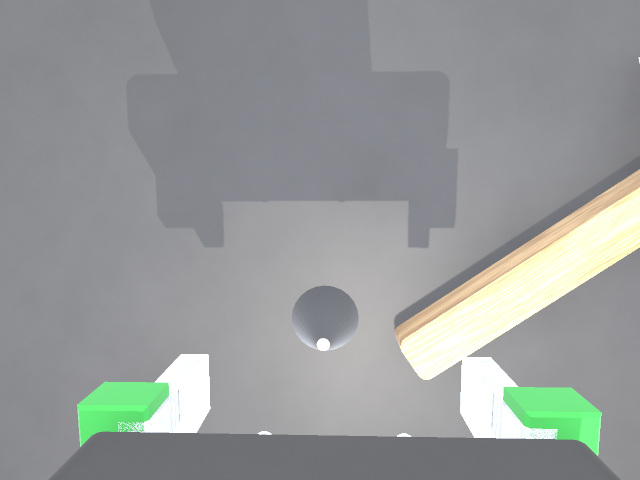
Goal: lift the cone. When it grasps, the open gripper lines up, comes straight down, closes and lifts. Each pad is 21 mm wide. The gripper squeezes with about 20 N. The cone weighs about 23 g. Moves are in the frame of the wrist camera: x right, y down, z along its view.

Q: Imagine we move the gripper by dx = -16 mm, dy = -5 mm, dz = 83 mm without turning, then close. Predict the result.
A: It's held firmly, and lifts cleanly.

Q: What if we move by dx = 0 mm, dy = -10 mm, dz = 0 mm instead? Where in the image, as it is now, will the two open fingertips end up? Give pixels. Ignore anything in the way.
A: (209, 355) and (460, 357)

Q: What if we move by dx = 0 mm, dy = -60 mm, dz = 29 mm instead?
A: (226, 222) and (438, 222)
